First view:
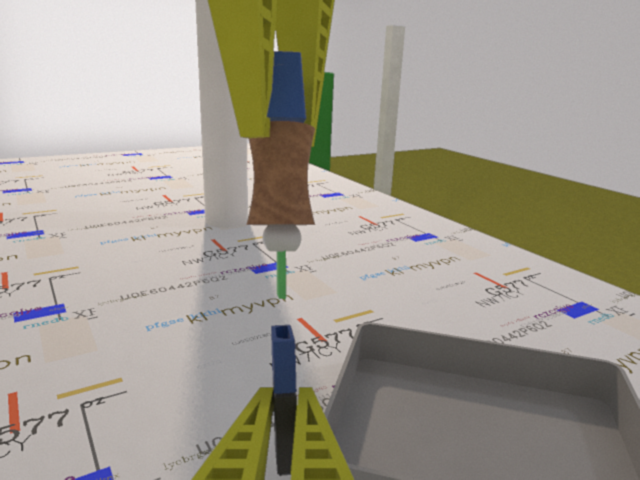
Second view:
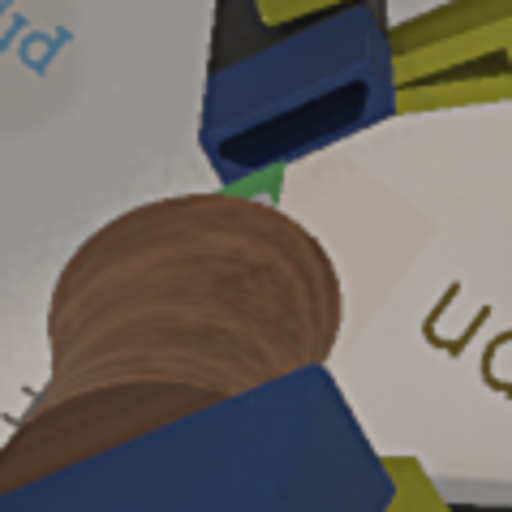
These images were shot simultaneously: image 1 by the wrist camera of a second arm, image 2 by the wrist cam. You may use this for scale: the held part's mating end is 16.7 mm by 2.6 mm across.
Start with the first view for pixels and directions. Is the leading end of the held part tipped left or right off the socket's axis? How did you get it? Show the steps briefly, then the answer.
Leading end at [281, 296]
50 mm back along its center line: [280, 159]
If it were straight, that would be at [276, 158]
The difference has a component of 3.9 px right
At about 2.79 px/mm, that's 3.9 / 2.79 = 1.4 mm
Its rear end leans asin(1.4 / 50) = 2° that way, so its leading end points left
Final answer: left
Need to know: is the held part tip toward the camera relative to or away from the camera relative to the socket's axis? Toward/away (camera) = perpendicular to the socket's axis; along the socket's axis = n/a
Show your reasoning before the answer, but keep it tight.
The first view: leading end at [281, 296], socket at [282, 332]
The second view: leading end at [223, 199], socket at [296, 127]
Let g be the gap along the axis, d the offset away from the first view's camera, and s the offset to the right in the first view
s ≈ -0.1 mm
In the first view it looks 12.7 mm out along the axis: 0.97 g + 0.25 d = 12.7
In the second view it looks -7.8 mm across the axis (right is positive): -0.91 d - 0.42 s = -7.8
Solving: g = 10.9 mm, d = 8.6 mm
Final answer: away
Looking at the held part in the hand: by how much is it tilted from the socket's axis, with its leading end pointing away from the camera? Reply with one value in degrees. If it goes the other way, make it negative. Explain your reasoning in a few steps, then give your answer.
If it were straight, the held part would be seen about 79° from end-on
It's seen about 83° from end-on
Its rear end leans 83 - 79 = 4° away from the camera, so its leading end points toward the camera
Final answer: -4
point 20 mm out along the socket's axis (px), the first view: [280, 275]
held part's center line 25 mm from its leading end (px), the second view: [195, 311]
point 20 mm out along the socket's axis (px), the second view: [295, 206]
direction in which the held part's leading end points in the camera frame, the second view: [0.10, -0.26, 0.96]
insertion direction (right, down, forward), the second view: [0.03, -0.26, 0.96]
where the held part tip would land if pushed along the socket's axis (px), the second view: [227, 156]
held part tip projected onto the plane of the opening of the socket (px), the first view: [282, 326]
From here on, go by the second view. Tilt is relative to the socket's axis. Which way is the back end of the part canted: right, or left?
It's canted left.
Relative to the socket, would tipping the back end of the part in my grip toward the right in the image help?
Yes
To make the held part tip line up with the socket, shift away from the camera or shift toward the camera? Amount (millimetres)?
4.0 mm toward
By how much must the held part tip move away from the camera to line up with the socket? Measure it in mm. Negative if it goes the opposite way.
-4.0
